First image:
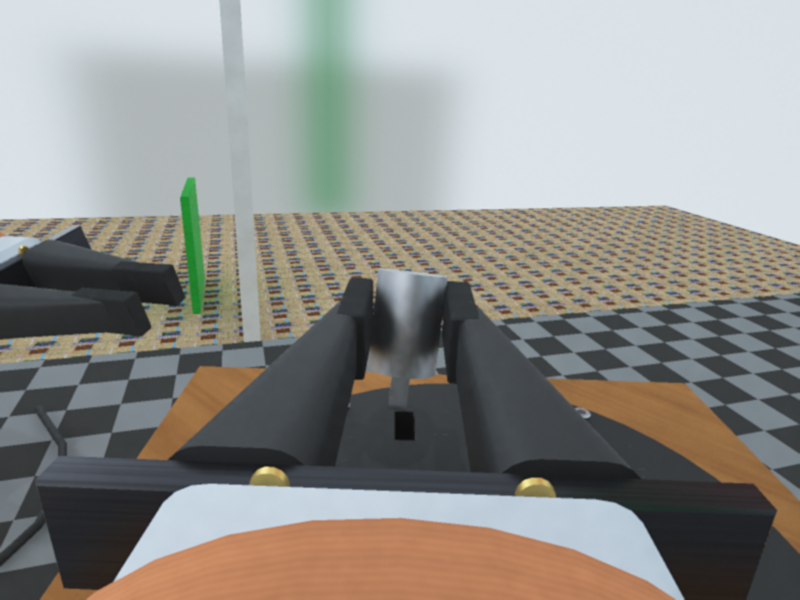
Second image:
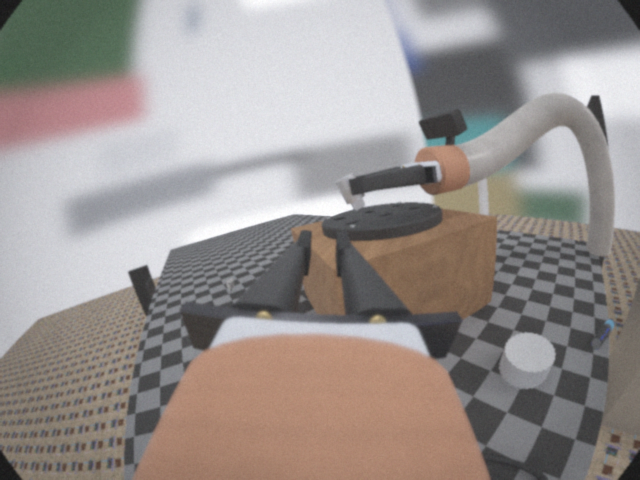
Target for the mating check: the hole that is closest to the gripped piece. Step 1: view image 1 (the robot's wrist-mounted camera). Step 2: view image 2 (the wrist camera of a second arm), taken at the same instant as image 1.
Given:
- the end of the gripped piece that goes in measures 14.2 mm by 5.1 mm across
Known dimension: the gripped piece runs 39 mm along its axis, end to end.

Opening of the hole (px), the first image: (404, 425)
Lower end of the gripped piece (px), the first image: (397, 404)
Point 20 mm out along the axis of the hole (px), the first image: (408, 371)
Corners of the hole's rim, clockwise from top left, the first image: (395, 411), (413, 411), (415, 440), (395, 439)
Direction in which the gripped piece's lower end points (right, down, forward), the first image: [-0.12, 0.99, 0.08]
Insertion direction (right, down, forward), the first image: [-0.05, 0.92, 0.38]
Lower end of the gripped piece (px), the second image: (360, 208)
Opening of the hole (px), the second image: (352, 222)
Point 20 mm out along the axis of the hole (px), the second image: (349, 205)
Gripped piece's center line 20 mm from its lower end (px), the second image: (352, 192)
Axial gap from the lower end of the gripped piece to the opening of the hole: 15.2 mm
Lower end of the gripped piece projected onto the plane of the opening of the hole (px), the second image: (362, 221)
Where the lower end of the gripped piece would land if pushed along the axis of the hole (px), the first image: (394, 446)
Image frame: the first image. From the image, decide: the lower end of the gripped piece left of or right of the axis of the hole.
Left
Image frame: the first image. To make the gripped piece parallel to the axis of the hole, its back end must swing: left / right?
Left
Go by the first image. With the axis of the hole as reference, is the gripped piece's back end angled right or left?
Right
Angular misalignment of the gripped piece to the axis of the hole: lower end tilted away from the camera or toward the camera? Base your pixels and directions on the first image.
Toward
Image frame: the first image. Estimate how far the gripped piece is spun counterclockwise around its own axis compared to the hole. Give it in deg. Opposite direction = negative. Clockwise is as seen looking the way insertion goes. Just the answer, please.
-3
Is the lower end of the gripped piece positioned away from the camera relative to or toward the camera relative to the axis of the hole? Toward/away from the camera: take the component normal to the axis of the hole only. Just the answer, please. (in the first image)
Toward
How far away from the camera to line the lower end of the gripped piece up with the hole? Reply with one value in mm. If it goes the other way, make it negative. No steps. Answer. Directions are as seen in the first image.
11.2
